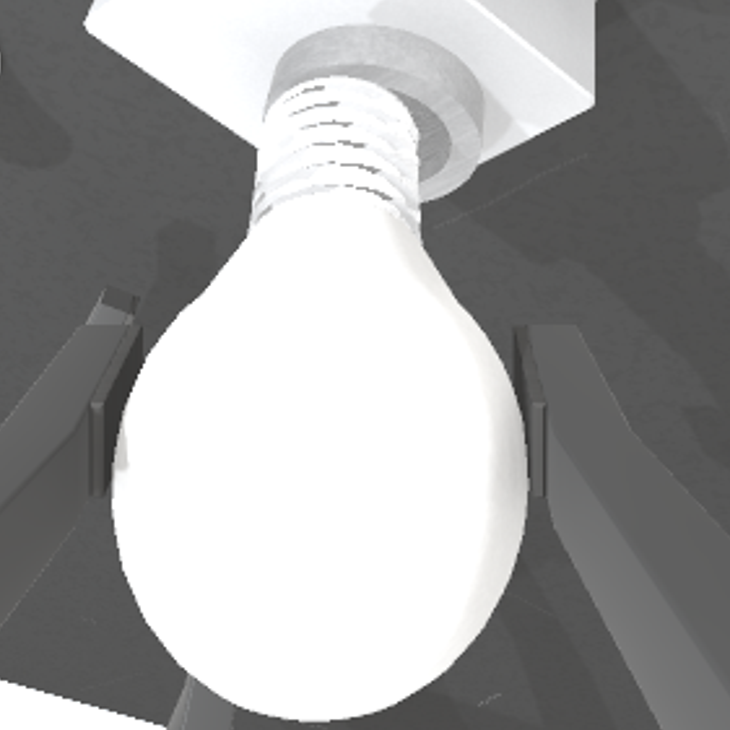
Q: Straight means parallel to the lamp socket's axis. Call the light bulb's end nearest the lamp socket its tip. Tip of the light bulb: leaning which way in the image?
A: Left
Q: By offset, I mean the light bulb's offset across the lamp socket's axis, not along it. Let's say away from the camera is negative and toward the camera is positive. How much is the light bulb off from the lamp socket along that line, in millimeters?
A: +3.1 mm
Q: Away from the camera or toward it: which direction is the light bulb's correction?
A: Away from the camera.
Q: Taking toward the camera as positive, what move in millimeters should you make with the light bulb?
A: -3.1 mm
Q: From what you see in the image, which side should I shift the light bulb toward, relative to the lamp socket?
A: The right
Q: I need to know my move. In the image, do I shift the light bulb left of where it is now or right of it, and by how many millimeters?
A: Right of it, 5.1 mm
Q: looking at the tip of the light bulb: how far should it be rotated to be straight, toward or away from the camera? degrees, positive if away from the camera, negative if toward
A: -9°
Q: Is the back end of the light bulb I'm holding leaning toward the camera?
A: Yes.
